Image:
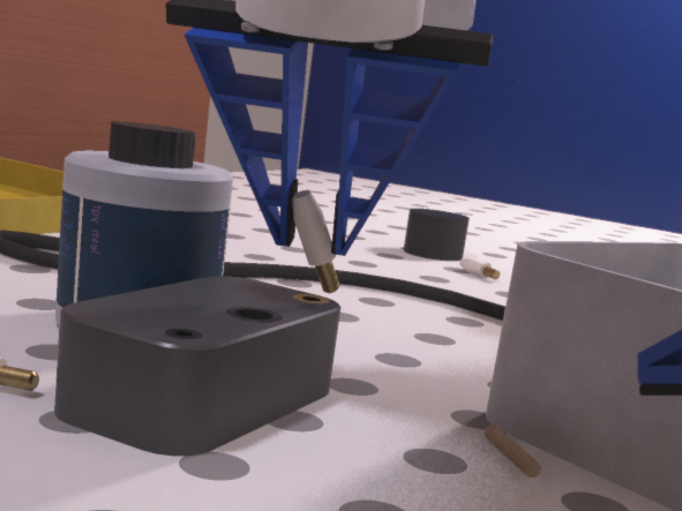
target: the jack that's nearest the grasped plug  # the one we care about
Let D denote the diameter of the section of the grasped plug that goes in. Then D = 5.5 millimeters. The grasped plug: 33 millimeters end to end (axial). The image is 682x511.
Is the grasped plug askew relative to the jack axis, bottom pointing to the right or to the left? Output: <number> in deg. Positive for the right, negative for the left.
23

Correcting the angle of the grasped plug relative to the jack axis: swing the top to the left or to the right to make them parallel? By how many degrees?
right, 23 deg

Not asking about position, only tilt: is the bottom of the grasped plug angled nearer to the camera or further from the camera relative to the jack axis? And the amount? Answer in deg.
further, 15 deg

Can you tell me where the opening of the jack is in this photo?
(311, 299)

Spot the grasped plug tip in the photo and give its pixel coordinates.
(332, 290)

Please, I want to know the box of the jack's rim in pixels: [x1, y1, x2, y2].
[301, 296, 320, 301]

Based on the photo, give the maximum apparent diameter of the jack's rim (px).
19 px

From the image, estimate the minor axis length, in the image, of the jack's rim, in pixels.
4 px

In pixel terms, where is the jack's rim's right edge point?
(320, 300)

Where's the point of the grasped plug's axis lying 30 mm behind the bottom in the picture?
(303, 202)

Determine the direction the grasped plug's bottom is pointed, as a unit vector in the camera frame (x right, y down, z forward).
[0.28, 0.84, 0.47]

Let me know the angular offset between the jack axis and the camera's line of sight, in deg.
78 deg

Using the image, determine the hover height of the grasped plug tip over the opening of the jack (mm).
4.3 mm

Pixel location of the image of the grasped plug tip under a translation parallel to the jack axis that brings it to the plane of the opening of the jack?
(330, 303)
